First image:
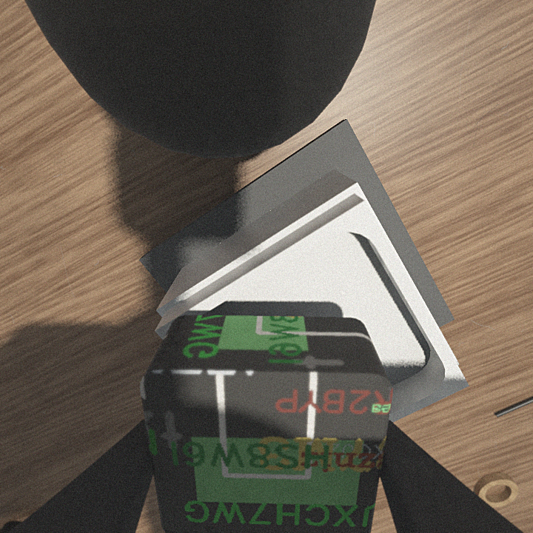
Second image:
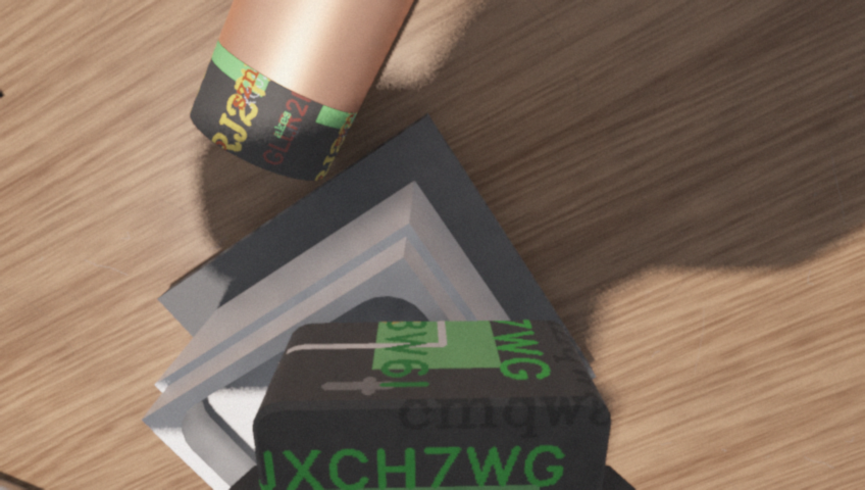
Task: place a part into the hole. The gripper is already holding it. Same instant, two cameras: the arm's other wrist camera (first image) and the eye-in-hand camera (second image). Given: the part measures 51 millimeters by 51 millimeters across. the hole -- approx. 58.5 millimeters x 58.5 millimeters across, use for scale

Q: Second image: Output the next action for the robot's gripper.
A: Roll the part 33° counterclockwise, as seen from its rear end. Move the part 13.0 mm left and 10.3 mm away from the camera. Then push it straight in.
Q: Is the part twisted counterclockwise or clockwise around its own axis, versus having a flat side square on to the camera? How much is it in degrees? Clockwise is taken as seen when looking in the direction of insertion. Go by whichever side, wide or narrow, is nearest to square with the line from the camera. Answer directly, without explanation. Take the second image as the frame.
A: Clockwise, 1°
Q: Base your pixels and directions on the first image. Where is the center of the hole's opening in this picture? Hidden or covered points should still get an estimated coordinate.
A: (317, 359)
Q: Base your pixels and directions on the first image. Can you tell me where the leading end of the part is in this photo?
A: (267, 394)
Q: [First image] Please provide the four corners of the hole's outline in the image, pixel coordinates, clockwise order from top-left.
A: (171, 333), (359, 218), (454, 383), (285, 465)
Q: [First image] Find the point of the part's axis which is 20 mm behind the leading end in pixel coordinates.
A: (265, 454)
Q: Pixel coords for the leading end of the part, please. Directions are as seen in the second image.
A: (429, 434)
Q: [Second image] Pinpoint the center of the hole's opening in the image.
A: (363, 455)
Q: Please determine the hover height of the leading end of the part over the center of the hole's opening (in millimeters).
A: 3.9 mm
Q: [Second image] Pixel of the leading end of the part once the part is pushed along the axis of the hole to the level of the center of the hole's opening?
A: (429, 420)
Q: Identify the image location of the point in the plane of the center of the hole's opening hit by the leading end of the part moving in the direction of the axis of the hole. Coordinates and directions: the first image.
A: (267, 385)
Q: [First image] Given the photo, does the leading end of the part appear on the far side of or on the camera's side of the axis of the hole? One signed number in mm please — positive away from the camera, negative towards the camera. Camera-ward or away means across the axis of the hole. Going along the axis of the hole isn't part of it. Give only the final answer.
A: 7.3
